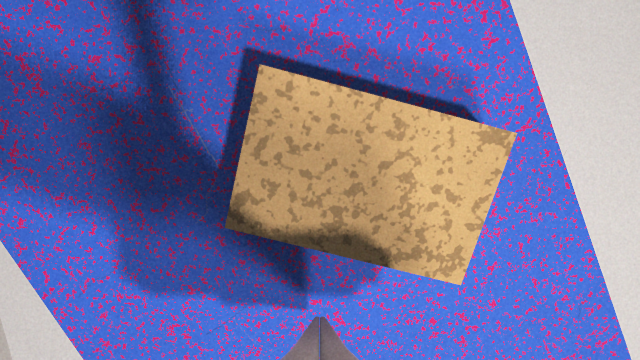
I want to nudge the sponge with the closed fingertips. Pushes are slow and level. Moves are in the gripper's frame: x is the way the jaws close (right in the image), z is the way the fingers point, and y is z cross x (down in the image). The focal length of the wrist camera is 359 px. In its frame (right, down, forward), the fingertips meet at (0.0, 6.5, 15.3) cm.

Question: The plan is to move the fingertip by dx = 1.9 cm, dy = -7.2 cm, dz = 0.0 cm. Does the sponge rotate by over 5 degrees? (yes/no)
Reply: no
